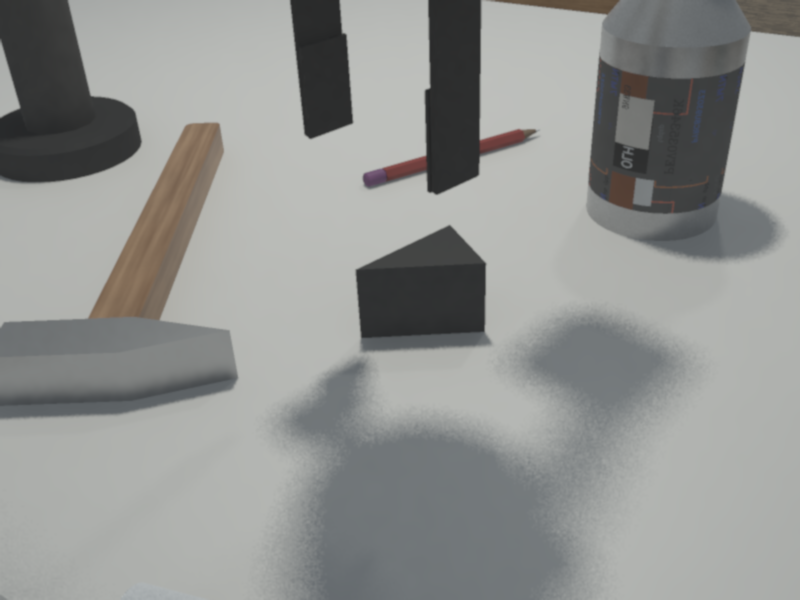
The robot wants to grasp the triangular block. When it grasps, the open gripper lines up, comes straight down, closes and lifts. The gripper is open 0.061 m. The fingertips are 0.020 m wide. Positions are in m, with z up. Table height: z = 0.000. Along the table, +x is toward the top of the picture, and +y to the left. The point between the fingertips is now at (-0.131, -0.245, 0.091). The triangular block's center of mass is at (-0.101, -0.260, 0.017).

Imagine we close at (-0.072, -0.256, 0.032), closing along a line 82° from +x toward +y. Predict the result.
It slips out of the fingers as they lift.
